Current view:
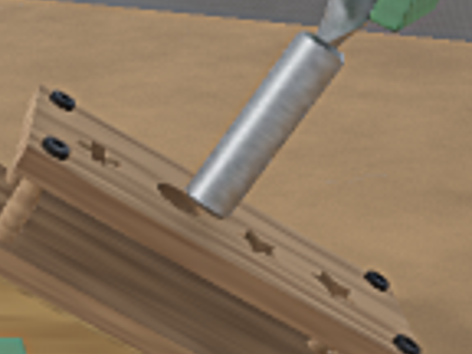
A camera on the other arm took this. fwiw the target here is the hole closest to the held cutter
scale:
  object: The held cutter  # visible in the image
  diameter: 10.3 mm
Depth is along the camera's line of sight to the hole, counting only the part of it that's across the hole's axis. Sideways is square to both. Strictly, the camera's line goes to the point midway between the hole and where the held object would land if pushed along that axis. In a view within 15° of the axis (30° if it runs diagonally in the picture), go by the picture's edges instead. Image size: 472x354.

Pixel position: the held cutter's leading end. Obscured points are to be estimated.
[203, 207]

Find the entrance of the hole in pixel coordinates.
[180, 199]

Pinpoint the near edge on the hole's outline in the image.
[175, 206]

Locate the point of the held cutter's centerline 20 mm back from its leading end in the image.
[268, 119]

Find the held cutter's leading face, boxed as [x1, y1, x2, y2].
[186, 195, 220, 219]

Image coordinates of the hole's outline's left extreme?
[157, 184]

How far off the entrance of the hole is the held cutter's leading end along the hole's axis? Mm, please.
3 mm

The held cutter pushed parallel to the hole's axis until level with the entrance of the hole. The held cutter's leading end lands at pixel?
[196, 217]

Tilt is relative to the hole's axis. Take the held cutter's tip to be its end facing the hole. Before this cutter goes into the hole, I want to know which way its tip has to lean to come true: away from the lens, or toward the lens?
Away from the lens

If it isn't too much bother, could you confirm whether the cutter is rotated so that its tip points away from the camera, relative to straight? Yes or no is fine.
No

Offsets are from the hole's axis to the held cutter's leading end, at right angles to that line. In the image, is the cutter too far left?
No

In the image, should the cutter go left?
Yes
